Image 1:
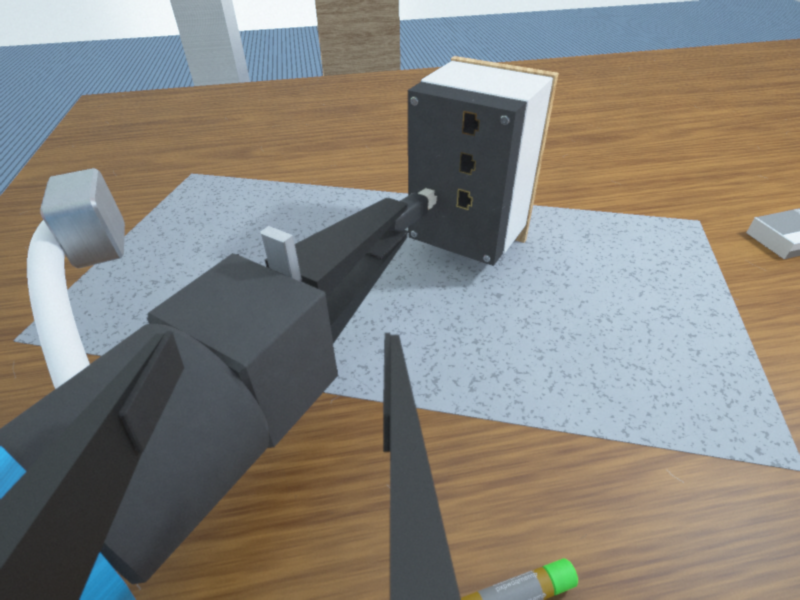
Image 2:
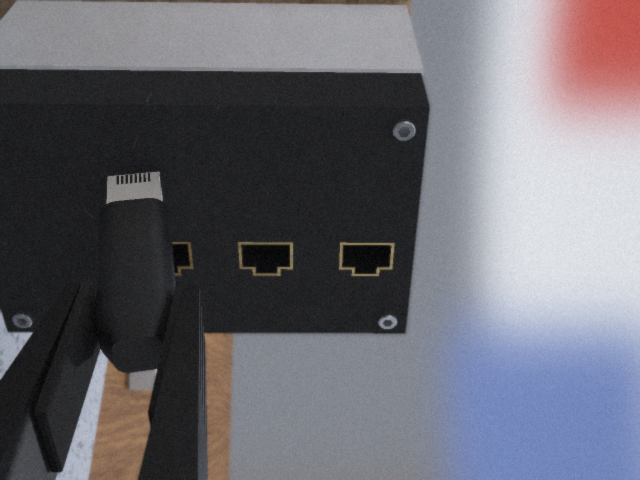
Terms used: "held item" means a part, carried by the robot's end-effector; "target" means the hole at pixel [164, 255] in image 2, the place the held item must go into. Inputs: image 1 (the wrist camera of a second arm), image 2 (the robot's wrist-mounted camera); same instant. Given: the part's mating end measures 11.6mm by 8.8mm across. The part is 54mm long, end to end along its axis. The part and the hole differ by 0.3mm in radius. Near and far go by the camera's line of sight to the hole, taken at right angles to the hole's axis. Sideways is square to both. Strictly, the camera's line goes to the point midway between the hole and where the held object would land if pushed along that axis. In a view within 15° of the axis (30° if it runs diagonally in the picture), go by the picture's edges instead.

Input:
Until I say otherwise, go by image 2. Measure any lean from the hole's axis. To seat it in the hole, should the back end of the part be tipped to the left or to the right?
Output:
left
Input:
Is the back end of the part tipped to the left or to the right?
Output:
right
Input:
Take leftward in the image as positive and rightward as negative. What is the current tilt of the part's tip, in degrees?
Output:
11°
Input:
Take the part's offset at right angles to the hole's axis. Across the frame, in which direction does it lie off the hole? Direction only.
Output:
left
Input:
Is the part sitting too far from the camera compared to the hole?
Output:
No
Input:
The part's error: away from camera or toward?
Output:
Toward the camera.
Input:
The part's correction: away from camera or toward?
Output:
Away from the camera.
